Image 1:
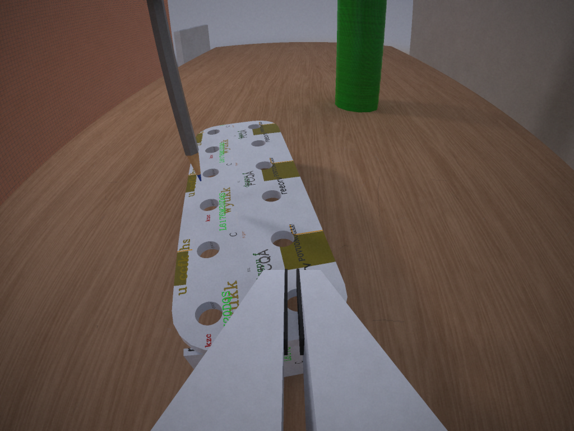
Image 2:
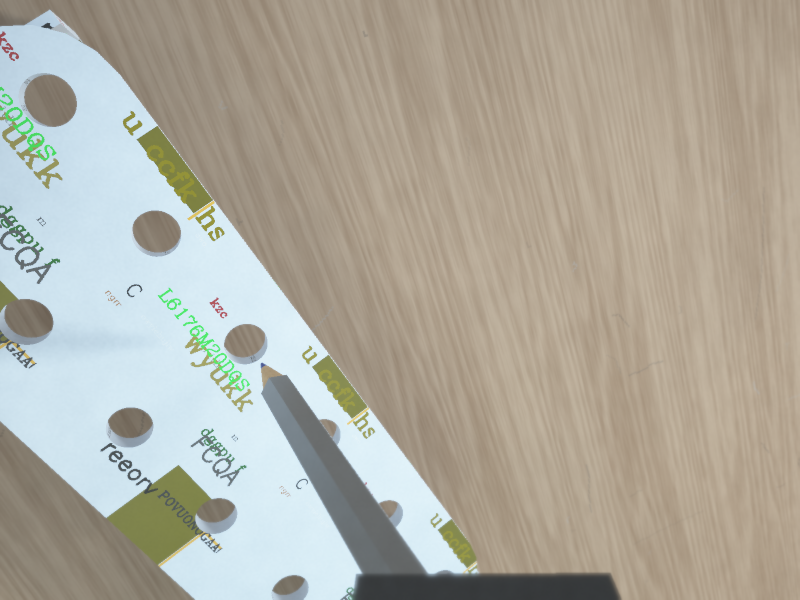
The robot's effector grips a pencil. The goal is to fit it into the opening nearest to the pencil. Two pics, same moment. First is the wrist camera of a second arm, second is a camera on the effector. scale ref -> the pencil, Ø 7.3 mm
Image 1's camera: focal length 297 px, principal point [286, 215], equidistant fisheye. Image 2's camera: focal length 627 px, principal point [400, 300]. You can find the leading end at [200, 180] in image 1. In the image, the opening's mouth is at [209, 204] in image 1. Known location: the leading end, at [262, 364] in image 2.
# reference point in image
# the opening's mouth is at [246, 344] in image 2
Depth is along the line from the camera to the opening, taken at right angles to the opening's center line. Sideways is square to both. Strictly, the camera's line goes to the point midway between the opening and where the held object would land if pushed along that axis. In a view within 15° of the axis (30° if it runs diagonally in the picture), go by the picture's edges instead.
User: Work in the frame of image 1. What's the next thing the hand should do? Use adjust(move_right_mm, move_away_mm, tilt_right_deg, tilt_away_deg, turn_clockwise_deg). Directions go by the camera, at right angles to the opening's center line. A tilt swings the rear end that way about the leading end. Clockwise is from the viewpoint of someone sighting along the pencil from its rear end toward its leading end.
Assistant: adjust(1.5, -1.4, 4, -3, 0)
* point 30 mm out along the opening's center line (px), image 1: [198, 154]
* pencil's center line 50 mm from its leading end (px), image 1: [174, 85]
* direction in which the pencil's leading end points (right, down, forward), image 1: [0.11, 0.78, 0.61]
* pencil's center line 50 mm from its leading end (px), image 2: [329, 470]
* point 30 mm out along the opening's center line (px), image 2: [261, 391]
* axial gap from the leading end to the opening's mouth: 14.7 mm
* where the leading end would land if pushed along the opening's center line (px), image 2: [254, 343]
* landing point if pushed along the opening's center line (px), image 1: [206, 203]

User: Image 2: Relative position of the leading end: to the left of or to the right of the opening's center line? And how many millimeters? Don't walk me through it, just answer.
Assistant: right, 2.0 mm

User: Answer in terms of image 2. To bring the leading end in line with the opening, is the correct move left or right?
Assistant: left
